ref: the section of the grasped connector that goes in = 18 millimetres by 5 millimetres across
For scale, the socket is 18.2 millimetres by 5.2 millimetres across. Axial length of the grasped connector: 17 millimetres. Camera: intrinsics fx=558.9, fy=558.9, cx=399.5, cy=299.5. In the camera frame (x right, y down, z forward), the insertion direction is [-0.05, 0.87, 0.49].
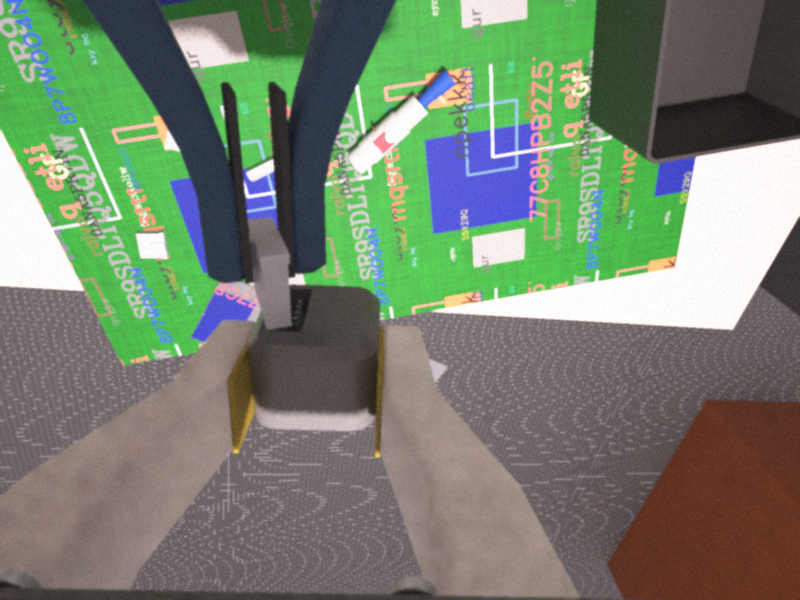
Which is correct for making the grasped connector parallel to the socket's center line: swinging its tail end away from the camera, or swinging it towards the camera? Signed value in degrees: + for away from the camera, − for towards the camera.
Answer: 0
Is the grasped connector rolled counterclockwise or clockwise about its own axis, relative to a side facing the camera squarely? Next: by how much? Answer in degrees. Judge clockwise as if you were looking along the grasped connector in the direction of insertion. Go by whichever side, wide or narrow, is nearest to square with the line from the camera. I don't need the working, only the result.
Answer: Counterclockwise, 7°
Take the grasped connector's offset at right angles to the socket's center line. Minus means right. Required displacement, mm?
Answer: -5 mm
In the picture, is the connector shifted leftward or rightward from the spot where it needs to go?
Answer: It's shifted leftward.
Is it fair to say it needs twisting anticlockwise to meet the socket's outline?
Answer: No
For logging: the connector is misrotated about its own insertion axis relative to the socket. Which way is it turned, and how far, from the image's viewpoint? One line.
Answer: counterclockwise 20 degrees
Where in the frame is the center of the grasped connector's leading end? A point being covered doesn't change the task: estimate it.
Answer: (272, 307)
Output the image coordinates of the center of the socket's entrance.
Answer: (295, 308)
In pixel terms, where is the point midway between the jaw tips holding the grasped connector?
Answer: (267, 270)
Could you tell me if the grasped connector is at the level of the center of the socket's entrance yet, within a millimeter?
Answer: Yes
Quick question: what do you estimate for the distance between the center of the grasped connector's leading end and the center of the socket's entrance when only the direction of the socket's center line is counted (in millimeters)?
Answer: 0 mm
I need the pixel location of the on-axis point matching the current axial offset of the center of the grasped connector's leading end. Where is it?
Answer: (295, 308)
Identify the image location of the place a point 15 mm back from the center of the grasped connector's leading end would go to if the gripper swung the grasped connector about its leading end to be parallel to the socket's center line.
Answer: (267, 244)
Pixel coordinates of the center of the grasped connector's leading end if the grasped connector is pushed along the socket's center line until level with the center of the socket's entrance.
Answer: (272, 308)
